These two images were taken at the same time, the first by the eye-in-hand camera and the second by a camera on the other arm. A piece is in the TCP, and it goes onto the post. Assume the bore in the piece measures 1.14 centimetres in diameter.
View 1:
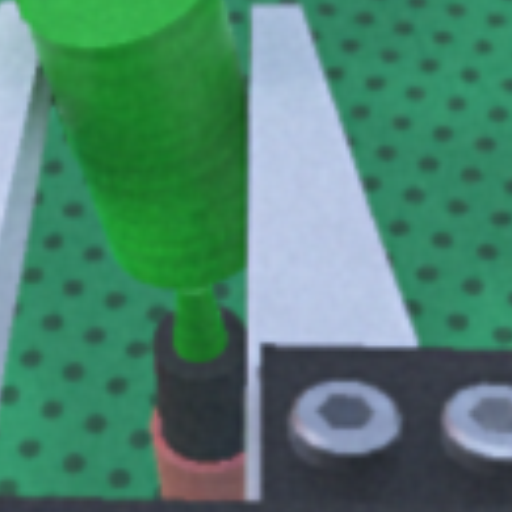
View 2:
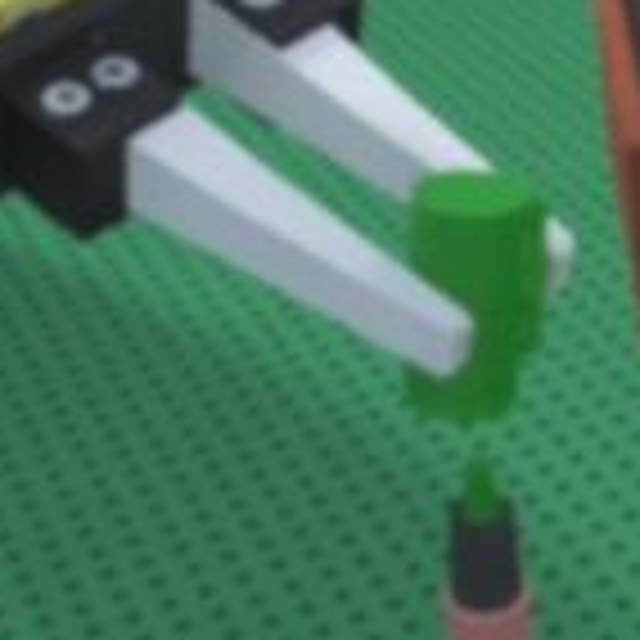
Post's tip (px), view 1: (193, 282)
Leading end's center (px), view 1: (194, 223)
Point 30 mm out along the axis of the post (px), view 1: (163, 42)
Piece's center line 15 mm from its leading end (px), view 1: (155, 102)
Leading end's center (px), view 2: (461, 395)
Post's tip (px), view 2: (477, 458)
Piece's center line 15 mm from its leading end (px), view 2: (465, 290)
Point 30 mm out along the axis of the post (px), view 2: (464, 260)
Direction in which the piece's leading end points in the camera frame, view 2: [-0.05, 0.94, 0.33]
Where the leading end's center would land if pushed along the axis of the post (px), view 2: (465, 457)
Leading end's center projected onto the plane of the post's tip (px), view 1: (202, 294)
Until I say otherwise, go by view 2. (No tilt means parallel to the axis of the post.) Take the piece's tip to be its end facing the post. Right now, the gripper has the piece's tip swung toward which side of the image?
Left
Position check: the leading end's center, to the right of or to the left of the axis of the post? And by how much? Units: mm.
2 mm left
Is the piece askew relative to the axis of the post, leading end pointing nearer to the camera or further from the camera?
Nearer
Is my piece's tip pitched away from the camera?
No.
